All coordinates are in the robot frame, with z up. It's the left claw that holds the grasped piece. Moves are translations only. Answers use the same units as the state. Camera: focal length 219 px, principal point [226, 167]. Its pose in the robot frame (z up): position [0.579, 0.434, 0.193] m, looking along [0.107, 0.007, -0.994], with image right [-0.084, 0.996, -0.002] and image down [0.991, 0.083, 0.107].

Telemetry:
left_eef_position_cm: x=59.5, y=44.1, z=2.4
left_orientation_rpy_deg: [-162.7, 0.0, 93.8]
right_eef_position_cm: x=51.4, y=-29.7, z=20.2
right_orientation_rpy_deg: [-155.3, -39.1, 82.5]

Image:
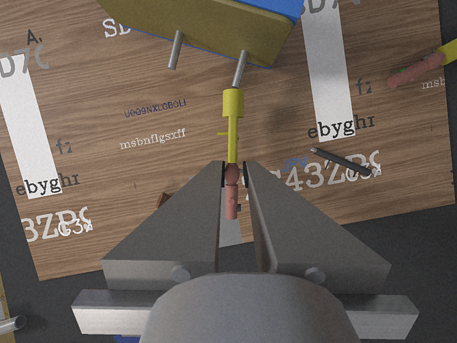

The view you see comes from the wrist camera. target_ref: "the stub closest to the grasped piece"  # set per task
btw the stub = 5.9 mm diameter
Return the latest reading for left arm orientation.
[-162.7, 0.0, 93.8]
